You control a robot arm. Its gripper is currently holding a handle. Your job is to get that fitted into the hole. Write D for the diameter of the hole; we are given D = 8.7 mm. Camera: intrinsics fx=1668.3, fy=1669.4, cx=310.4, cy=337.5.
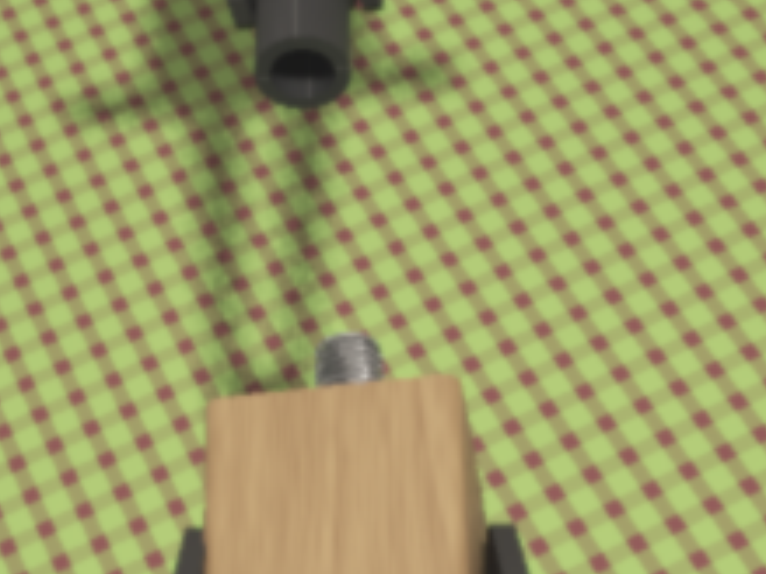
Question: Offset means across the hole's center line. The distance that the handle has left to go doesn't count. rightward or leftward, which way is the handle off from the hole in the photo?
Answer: rightward
